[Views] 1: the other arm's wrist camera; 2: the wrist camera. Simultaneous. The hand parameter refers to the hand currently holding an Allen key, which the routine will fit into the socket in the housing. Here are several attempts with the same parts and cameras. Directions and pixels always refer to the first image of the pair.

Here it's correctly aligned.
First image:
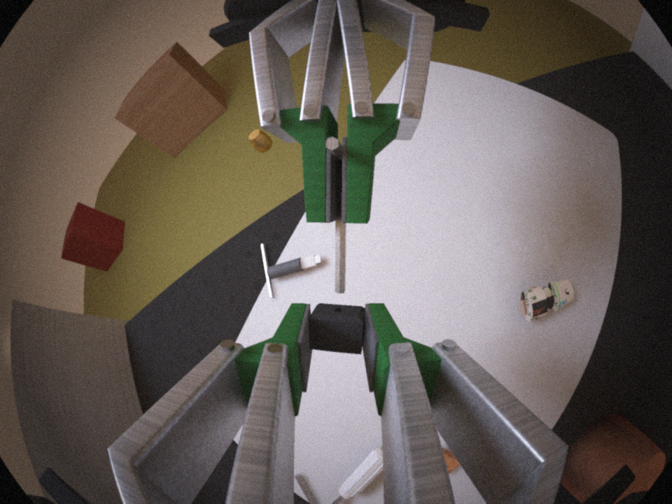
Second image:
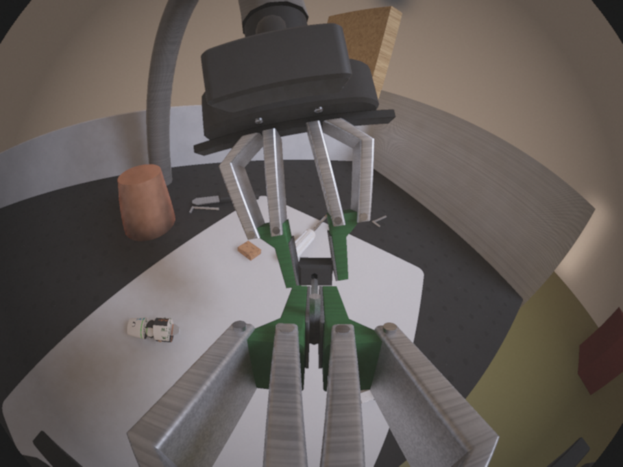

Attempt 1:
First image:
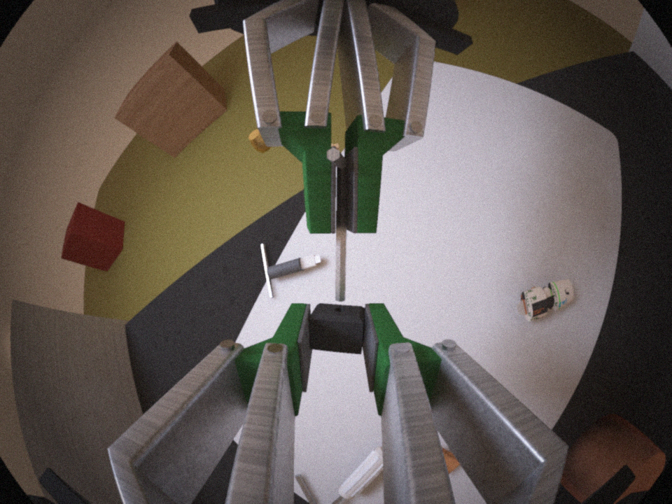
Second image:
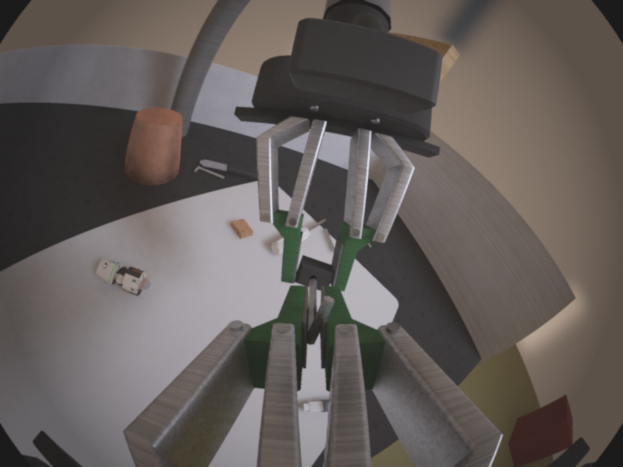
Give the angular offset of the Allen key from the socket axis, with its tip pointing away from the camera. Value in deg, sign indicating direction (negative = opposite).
-0.2

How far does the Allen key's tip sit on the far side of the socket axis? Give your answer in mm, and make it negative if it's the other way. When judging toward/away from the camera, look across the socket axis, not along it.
0.0

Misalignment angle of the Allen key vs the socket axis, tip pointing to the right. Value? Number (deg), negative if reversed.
-0.2

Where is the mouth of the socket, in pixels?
x=339, y=309

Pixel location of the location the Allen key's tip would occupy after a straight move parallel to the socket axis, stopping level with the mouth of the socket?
x=340, y=309
